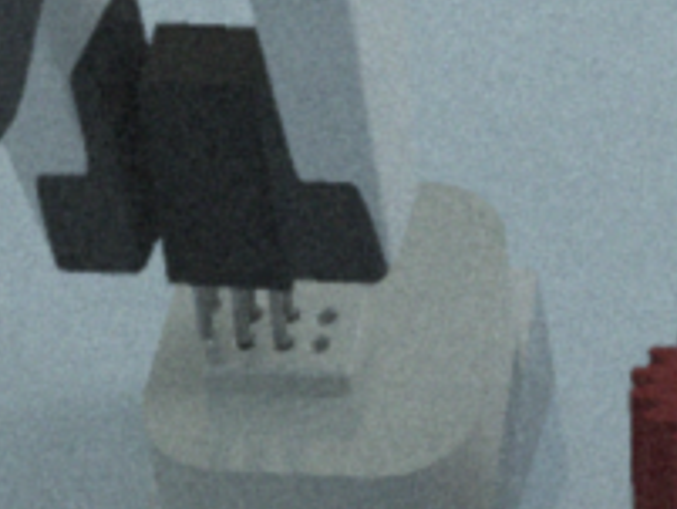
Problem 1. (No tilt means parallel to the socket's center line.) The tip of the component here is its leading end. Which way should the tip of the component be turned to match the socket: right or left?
Right

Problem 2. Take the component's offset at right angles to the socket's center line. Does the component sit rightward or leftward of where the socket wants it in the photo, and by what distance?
Leftward, 3.4 mm

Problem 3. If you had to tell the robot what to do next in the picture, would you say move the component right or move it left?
I'd say move it right.

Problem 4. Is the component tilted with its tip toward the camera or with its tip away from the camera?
It's tilted 4° with its tip away from the camera.

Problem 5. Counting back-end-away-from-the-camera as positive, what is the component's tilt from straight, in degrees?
-4 degrees

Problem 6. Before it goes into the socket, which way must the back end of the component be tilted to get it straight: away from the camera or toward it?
The back end must be tilted 4° away from the camera.
